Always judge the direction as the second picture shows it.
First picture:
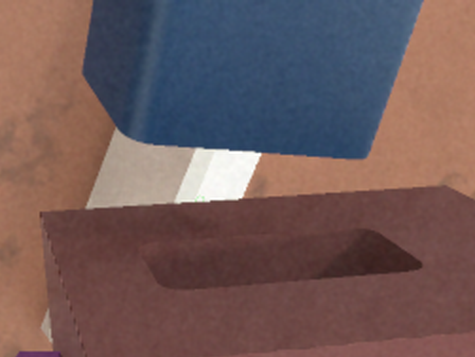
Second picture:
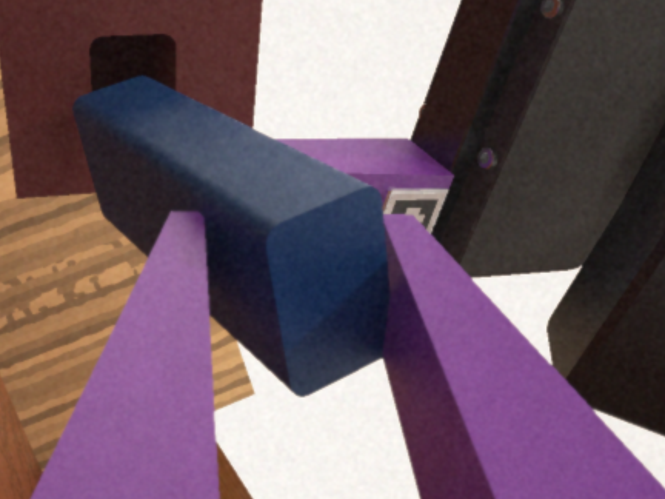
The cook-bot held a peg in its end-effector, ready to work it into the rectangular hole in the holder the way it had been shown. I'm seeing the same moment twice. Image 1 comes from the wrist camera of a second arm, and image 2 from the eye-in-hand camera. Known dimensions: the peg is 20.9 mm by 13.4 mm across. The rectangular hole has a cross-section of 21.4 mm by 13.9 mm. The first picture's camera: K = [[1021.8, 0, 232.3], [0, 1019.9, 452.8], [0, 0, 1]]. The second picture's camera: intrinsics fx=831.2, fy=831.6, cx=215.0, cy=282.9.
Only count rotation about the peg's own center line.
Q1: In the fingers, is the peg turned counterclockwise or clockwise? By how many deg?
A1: counterclockwise, 13.9 deg
